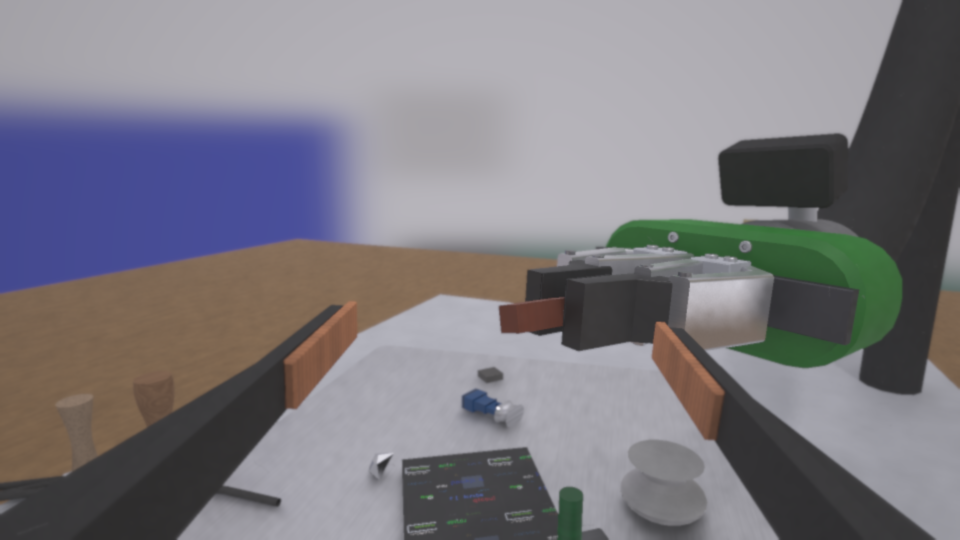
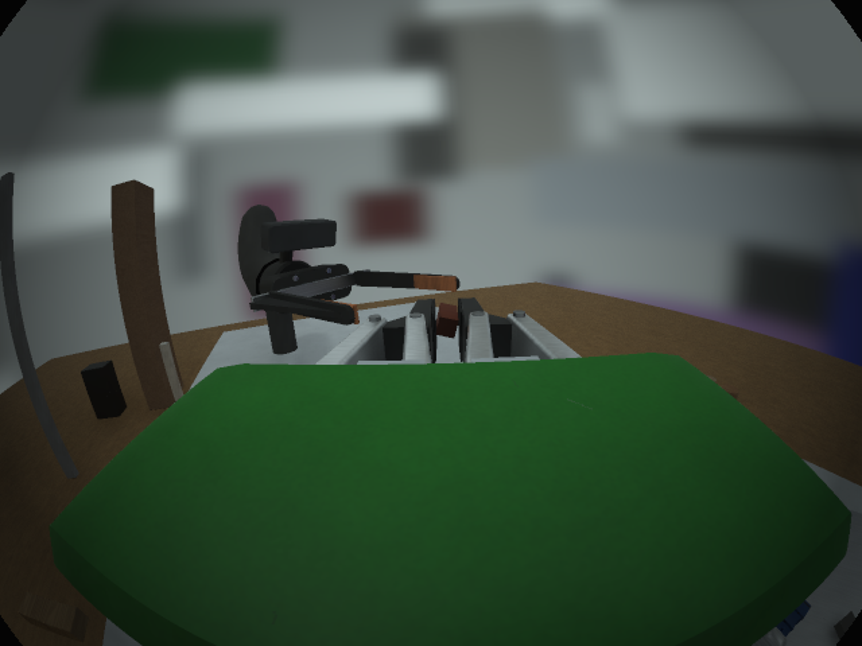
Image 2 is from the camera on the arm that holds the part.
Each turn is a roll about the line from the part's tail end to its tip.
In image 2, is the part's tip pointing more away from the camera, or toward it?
Away
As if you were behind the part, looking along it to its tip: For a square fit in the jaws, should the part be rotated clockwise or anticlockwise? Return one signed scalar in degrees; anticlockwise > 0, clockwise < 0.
+14
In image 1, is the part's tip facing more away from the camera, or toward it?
Toward
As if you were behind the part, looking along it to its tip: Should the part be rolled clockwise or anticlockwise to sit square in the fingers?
Anticlockwise
